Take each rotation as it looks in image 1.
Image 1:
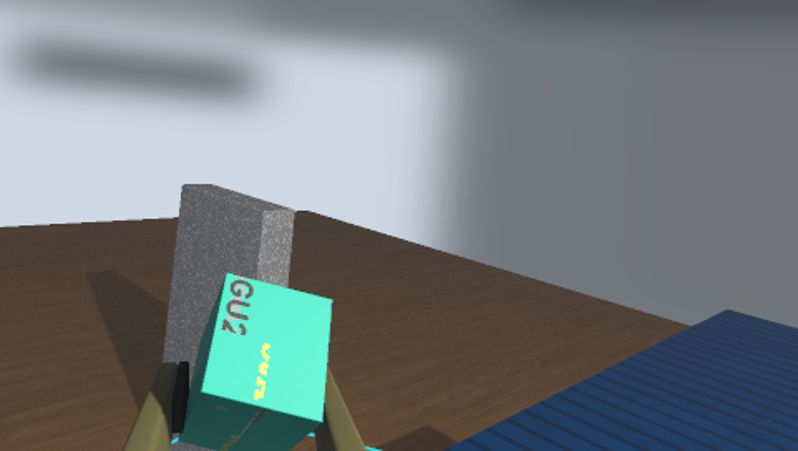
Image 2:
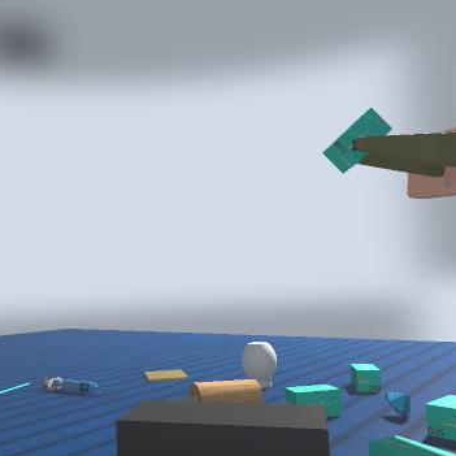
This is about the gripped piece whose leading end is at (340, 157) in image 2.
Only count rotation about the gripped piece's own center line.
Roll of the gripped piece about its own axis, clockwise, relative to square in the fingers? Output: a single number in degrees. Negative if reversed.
12
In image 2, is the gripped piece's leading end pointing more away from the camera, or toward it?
toward
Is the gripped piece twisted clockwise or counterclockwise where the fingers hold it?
clockwise
